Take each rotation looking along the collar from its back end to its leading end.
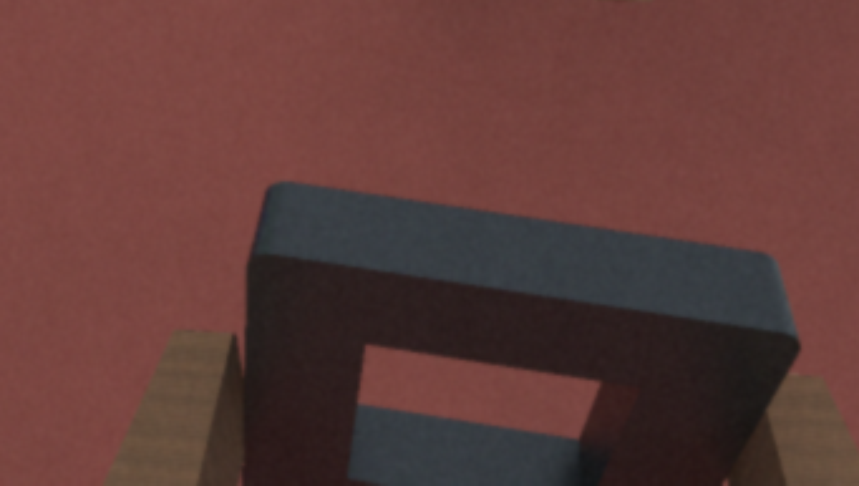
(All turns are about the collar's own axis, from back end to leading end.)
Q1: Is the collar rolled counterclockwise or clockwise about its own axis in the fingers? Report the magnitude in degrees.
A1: clockwise, 6°
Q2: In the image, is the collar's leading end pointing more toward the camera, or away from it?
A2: away
